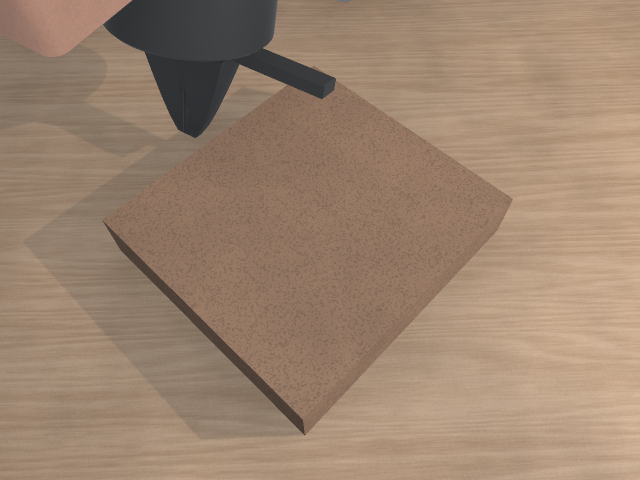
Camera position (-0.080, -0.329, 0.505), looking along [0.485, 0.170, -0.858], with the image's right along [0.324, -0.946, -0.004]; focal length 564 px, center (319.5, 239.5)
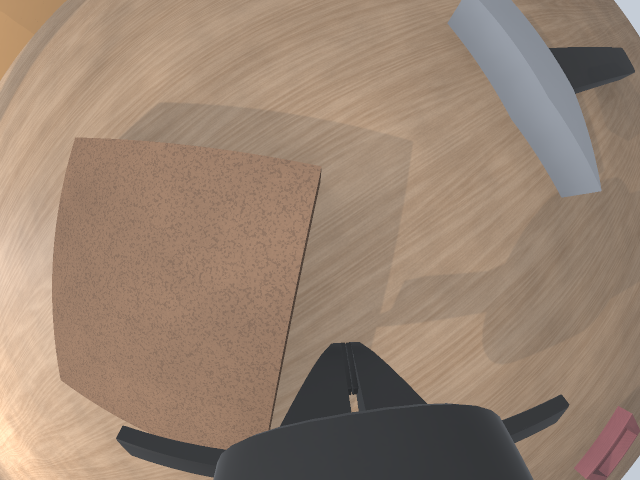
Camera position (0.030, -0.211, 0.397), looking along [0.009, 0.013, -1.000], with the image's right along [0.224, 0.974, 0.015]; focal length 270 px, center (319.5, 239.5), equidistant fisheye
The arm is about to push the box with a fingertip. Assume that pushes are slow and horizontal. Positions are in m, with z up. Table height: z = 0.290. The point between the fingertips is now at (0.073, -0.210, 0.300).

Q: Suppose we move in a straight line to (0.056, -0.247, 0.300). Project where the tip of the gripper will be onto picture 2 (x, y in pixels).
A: (239, 326)

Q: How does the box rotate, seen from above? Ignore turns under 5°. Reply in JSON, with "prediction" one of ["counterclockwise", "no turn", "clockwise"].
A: {"prediction": "no turn"}
